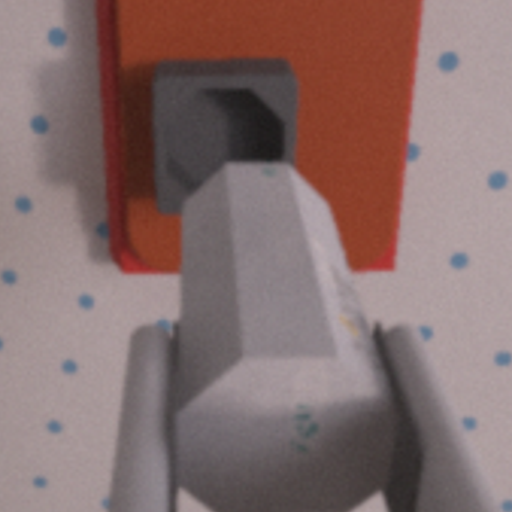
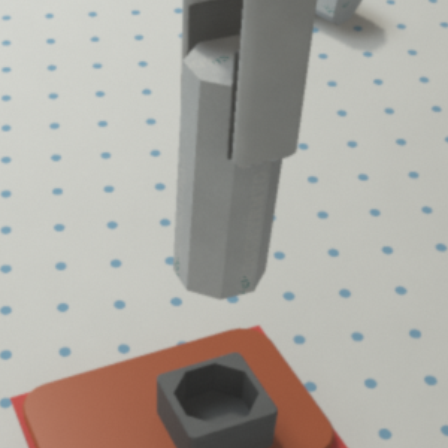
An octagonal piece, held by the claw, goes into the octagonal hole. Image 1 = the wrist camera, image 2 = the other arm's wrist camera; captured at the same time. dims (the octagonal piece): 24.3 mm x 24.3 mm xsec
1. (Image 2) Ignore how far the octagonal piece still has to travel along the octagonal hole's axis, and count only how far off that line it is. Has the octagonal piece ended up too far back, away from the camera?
Yes
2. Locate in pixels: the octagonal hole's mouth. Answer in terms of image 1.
(225, 148)
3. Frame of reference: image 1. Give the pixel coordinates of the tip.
(254, 231)
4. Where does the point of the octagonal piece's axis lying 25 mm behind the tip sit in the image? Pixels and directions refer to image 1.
(264, 302)
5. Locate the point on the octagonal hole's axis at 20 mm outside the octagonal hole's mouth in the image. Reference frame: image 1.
(228, 178)
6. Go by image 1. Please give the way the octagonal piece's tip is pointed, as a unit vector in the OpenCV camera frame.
[0.00, -0.50, 0.87]
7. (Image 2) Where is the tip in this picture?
(219, 270)
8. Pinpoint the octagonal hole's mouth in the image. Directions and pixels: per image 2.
(216, 393)
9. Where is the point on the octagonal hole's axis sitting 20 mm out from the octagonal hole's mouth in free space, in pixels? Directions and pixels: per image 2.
(219, 348)
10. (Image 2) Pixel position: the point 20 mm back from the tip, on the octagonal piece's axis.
(225, 209)
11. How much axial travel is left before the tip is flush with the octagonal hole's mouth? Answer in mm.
47 mm
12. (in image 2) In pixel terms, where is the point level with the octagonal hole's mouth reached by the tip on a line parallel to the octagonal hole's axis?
(211, 385)
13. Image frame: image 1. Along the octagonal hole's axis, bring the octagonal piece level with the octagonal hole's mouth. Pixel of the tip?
(241, 147)
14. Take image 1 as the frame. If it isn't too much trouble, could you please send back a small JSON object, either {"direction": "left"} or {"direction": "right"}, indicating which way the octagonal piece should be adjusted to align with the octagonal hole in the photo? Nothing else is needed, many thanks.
{"direction": "left"}
